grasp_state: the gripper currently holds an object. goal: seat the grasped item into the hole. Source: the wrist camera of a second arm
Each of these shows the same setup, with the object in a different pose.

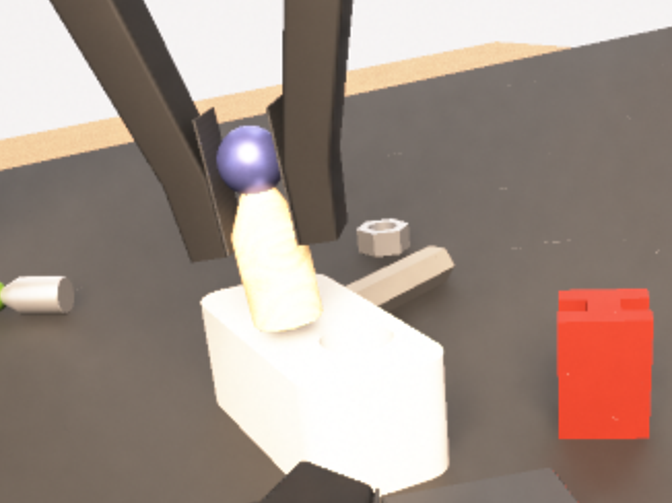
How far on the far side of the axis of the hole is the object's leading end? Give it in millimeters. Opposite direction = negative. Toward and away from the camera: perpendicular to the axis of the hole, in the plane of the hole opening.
+4.9
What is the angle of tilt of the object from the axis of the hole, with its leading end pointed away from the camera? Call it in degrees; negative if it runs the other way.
-2.1
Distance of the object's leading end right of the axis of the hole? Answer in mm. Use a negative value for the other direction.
-17.3

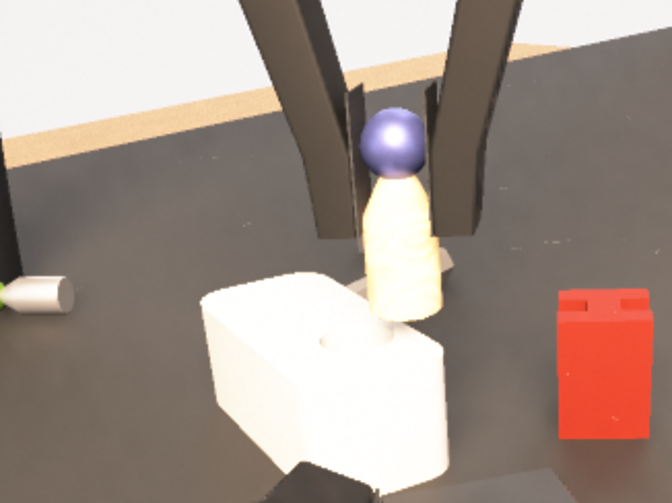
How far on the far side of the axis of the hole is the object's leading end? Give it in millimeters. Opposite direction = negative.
-2.8
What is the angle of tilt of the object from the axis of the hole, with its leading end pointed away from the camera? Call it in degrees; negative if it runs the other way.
+2.1
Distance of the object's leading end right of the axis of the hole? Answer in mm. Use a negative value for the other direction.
+13.5

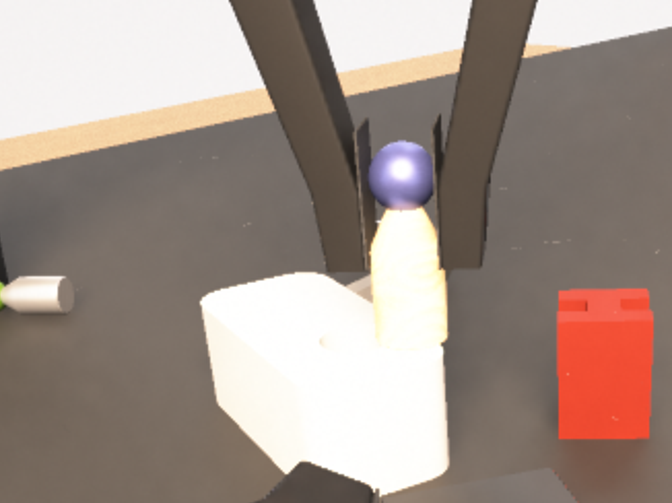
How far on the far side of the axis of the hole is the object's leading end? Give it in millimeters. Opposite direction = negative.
-3.5
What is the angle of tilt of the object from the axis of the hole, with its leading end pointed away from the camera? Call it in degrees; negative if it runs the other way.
-0.4
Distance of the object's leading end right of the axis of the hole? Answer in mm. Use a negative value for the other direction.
+14.5

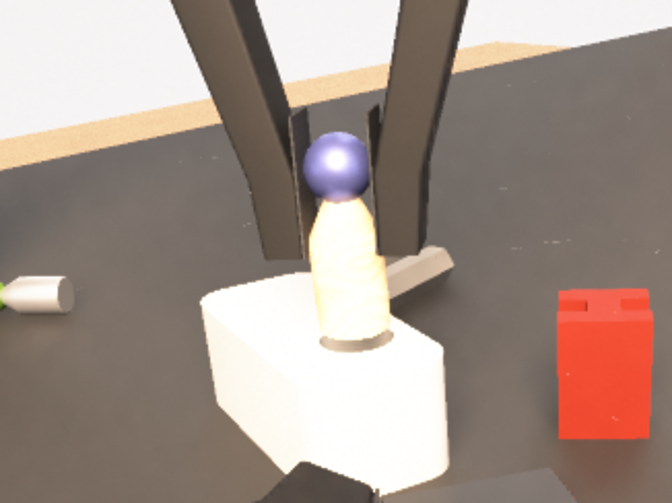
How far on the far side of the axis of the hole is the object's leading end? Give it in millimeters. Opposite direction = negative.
-0.6
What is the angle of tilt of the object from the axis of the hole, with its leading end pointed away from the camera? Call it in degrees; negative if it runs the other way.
+4.1
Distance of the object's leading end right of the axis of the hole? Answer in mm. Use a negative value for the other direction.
-0.1

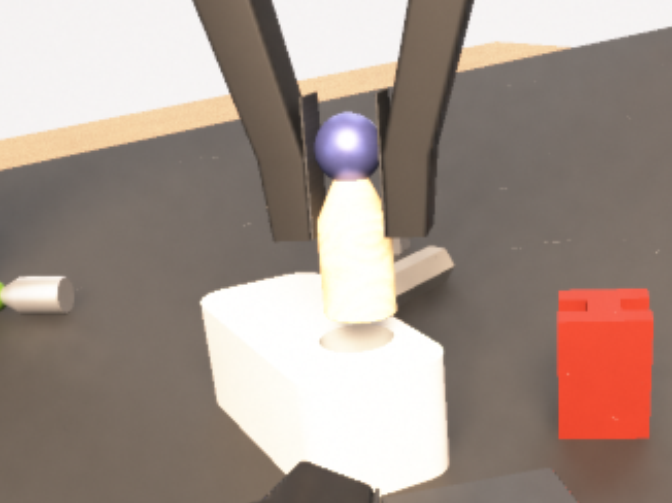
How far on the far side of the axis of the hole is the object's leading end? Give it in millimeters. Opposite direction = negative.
-1.1
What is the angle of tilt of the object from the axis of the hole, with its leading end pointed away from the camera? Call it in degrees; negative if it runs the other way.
-5.1
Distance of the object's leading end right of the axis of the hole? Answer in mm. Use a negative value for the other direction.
+1.6

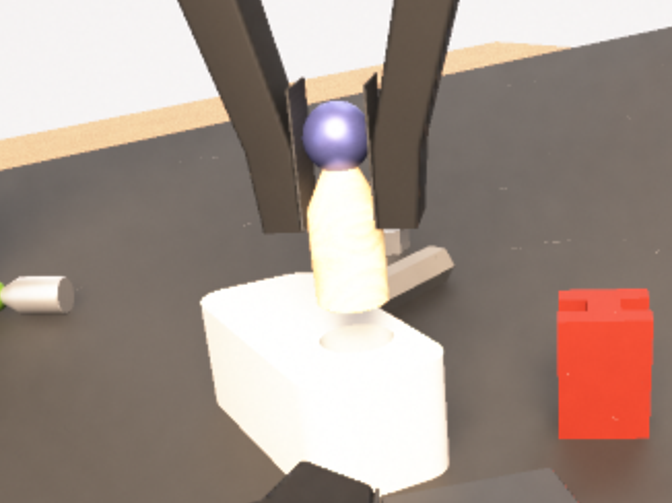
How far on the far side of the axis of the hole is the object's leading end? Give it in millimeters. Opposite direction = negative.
0.0
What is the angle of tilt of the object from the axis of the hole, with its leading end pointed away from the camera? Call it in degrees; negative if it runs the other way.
0.0
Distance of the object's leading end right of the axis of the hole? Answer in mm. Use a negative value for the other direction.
0.0

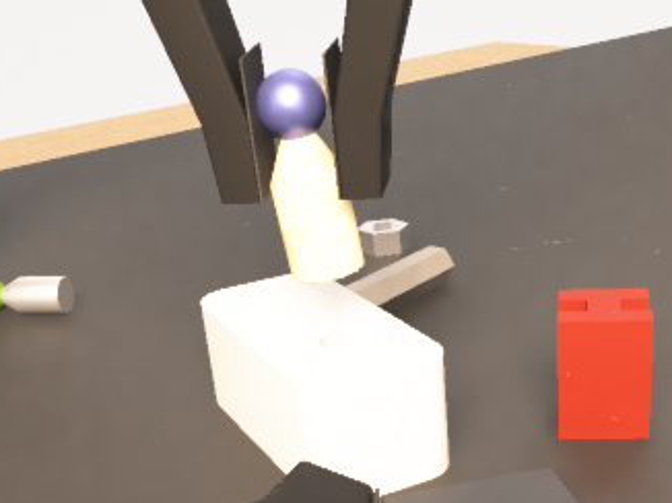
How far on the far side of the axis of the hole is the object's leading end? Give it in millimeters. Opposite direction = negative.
+1.5
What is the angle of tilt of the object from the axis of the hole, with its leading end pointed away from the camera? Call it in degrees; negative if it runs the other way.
-0.8
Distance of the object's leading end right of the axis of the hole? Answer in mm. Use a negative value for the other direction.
-5.5

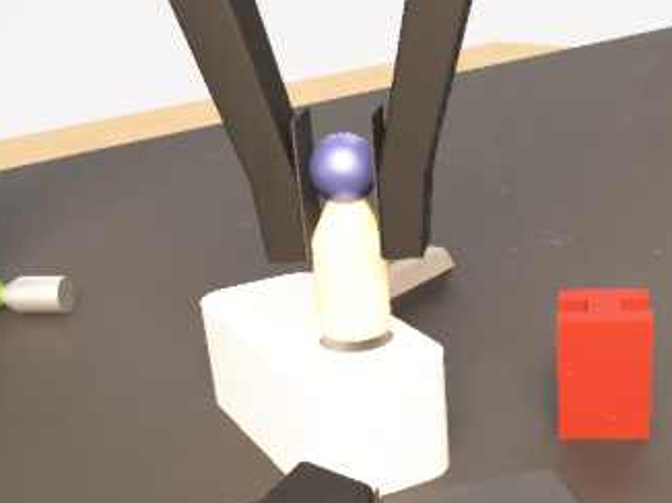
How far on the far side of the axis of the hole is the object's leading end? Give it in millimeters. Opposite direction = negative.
-0.4
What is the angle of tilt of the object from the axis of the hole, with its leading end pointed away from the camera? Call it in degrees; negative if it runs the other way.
+4.1
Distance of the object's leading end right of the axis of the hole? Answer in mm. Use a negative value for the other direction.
-0.1
